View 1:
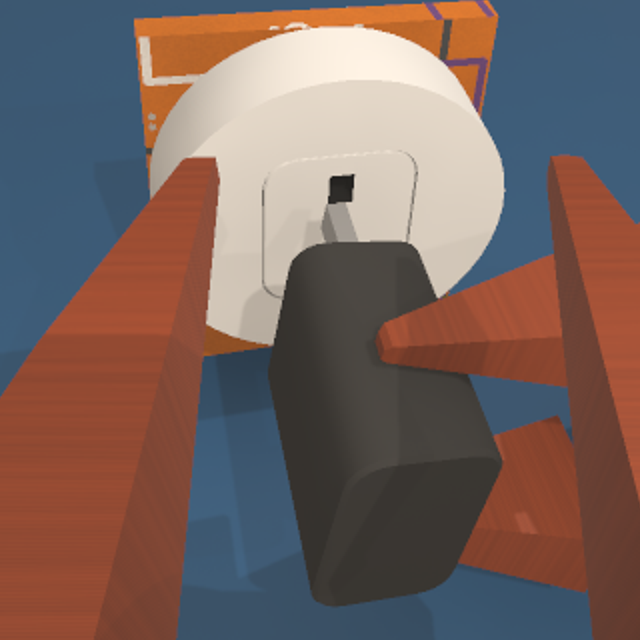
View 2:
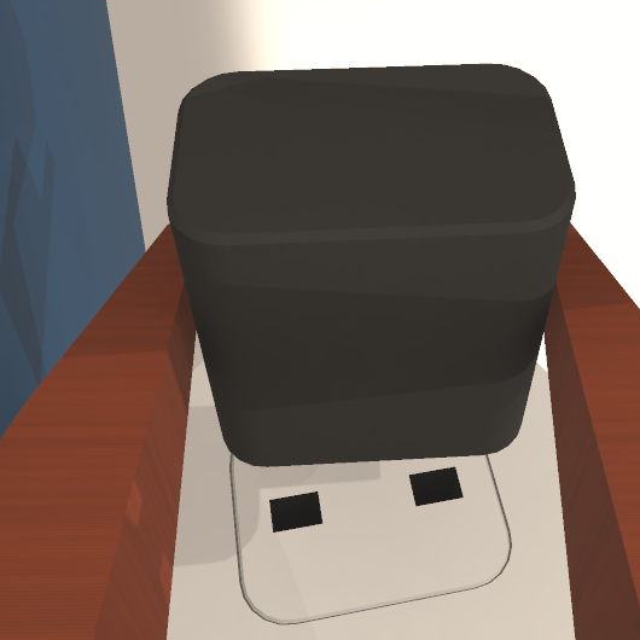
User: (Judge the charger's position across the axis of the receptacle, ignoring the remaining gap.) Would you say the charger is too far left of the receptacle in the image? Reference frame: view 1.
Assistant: Yes

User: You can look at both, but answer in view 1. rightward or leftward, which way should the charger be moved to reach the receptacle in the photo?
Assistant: rightward

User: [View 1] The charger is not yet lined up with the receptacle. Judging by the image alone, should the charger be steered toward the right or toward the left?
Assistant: Toward the right

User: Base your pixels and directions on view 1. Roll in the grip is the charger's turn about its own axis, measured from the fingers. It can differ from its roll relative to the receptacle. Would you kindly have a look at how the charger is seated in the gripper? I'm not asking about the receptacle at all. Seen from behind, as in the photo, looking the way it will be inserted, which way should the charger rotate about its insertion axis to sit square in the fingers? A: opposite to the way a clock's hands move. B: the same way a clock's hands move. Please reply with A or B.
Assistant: B

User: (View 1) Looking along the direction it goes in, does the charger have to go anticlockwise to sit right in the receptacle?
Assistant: Yes

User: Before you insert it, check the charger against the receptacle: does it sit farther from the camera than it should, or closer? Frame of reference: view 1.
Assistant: Closer

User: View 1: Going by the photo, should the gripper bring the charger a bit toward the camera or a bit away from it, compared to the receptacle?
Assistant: A bit away from the camera, 2.9 mm.
